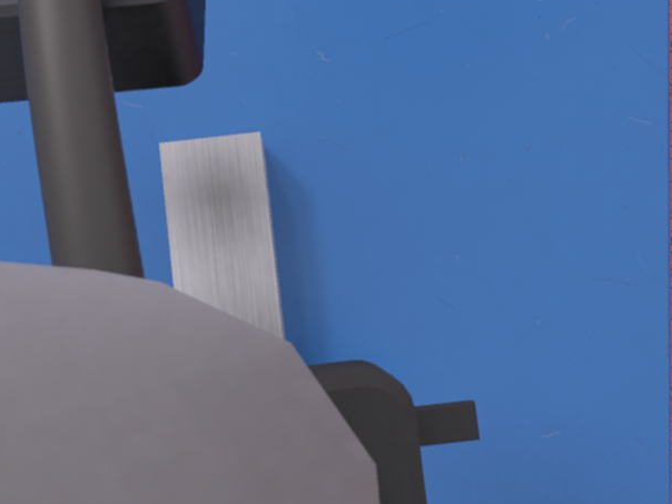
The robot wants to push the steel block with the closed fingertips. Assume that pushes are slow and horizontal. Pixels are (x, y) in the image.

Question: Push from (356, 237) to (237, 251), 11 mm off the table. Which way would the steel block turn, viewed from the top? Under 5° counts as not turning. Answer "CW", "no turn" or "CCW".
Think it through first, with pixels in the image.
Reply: In the image, it goes mostly left.
The center of mass is at (224, 252).
The push's line passes through the center of mass.
Pushing left, through the center of mass, slides it with almost no turn.
Answer: no turn
